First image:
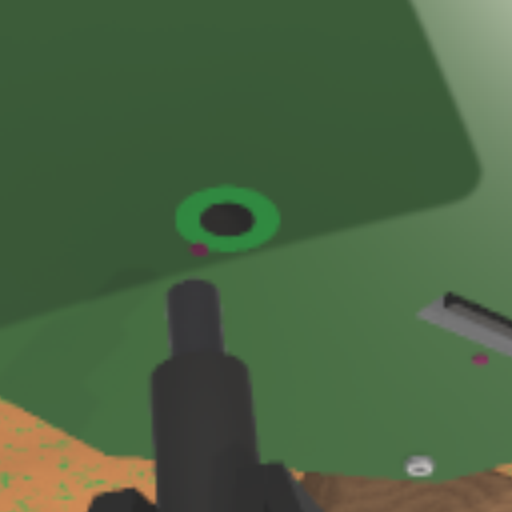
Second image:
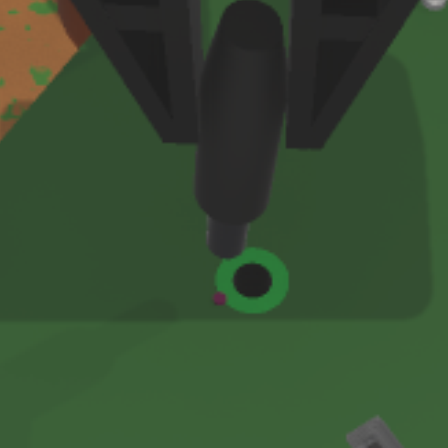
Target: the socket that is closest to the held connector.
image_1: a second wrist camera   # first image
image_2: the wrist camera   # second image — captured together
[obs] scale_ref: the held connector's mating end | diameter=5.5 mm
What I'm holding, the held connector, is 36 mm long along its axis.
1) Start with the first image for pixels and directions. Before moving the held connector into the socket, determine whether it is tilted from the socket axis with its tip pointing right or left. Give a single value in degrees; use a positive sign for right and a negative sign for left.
-5

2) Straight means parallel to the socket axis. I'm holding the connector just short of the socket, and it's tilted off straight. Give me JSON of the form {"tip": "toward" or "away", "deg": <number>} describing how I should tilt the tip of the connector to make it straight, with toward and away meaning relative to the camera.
{"tip": "toward", "deg": 2}

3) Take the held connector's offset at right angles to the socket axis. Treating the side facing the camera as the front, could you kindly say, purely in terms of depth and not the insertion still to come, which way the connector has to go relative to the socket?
Toward the front
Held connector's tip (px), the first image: x=192, y=289
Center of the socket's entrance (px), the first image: x=227, y=219
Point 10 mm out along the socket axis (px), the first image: x=226, y=297
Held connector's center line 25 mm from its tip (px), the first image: x=211, y=508
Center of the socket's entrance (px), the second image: x=252, y=280
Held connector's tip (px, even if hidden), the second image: x=225, y=245
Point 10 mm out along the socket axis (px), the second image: x=252, y=236
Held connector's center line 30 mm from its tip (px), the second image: x=246, y=70
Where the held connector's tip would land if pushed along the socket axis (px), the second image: x=226, y=280
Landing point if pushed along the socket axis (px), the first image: x=194, y=228
